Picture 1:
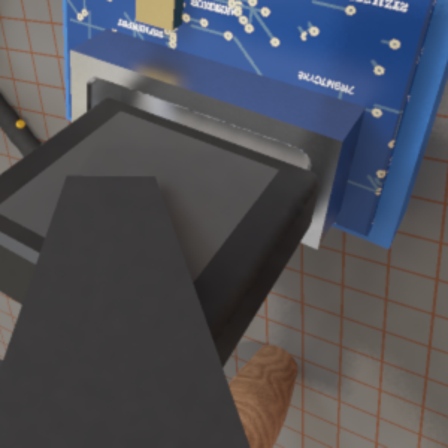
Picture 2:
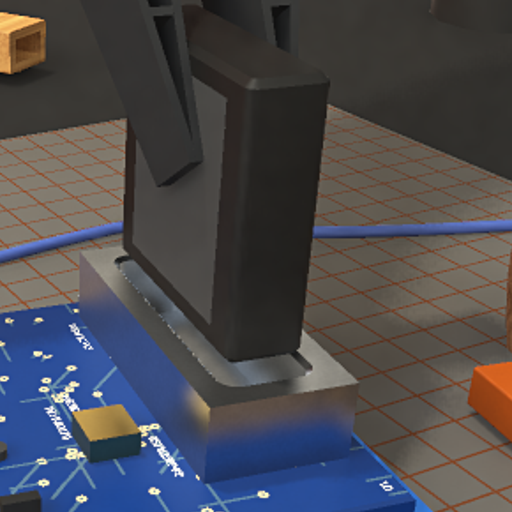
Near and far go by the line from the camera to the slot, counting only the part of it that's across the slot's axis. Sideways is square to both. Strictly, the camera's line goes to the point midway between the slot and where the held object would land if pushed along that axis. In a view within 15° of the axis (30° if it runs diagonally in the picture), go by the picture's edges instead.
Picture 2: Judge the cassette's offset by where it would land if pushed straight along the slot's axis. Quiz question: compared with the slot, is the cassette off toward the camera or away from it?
Away from it
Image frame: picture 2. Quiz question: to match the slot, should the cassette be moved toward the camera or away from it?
Toward it
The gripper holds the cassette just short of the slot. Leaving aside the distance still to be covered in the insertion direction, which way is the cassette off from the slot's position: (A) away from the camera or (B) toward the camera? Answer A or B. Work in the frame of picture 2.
A
